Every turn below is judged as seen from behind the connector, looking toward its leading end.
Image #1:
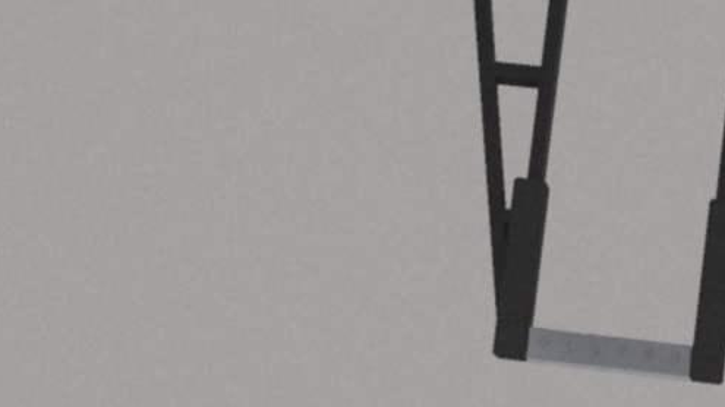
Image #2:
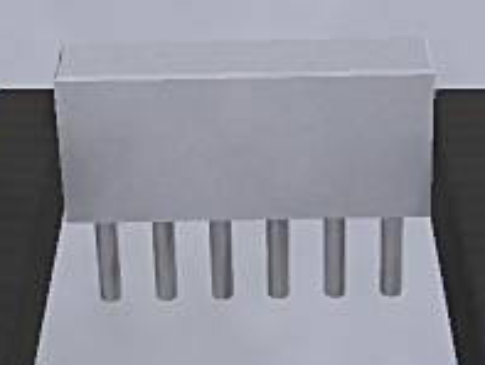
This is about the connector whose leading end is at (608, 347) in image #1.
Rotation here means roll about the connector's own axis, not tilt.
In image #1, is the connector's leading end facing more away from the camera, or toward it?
Toward
